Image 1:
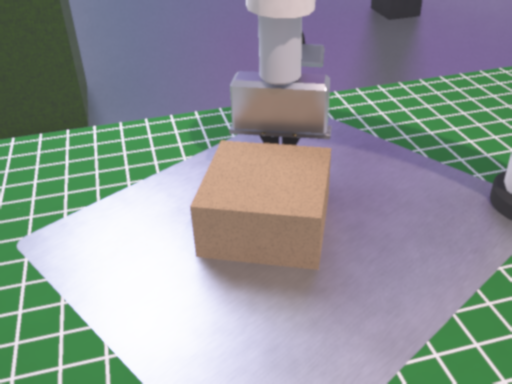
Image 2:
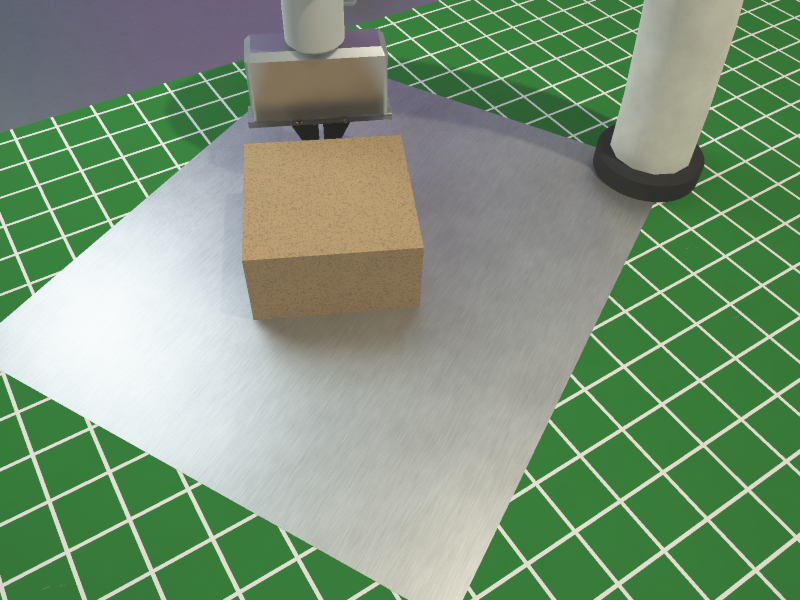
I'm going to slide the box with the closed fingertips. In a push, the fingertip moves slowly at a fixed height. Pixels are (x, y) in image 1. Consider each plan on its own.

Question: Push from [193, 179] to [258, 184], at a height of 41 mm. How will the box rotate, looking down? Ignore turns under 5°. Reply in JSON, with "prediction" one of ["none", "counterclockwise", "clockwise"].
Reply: {"prediction": "clockwise"}

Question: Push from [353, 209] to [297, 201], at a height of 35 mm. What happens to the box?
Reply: It slides along with almost no turn.

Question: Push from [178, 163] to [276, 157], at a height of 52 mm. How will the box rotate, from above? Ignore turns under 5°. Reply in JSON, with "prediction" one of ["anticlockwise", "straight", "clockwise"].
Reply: {"prediction": "clockwise"}

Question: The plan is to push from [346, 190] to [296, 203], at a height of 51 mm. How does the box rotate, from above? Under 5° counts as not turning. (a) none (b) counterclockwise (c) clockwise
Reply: c

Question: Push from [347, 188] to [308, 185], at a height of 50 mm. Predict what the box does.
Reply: It slides along with almost no turn.

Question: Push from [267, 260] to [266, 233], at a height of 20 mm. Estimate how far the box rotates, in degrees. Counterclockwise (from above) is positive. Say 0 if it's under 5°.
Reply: 0
